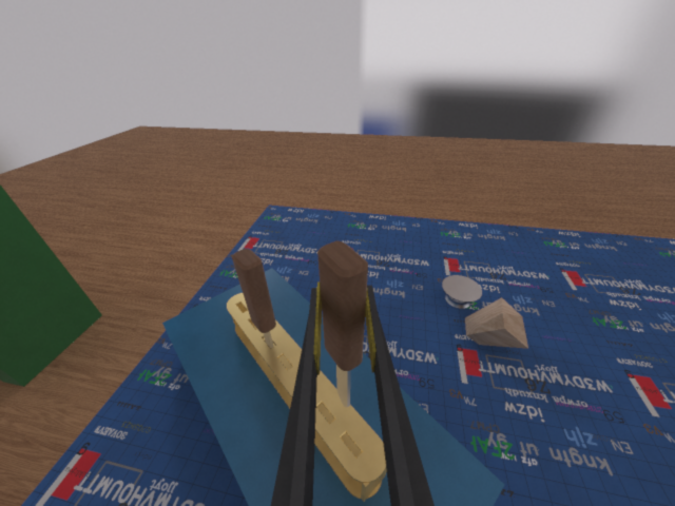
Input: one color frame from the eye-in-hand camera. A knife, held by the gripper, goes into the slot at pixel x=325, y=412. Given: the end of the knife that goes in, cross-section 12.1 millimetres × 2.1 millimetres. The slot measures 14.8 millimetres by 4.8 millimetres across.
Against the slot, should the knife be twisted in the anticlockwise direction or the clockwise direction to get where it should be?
anticlockwise

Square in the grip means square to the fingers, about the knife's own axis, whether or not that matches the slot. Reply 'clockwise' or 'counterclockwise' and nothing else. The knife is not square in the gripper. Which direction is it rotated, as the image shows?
counterclockwise

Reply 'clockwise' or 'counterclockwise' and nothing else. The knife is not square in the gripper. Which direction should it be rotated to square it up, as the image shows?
clockwise

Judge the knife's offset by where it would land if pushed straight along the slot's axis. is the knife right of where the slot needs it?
yes

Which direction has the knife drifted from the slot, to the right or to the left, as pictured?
It has drifted to the right.

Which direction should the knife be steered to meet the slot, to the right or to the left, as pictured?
It should be steered to the left.
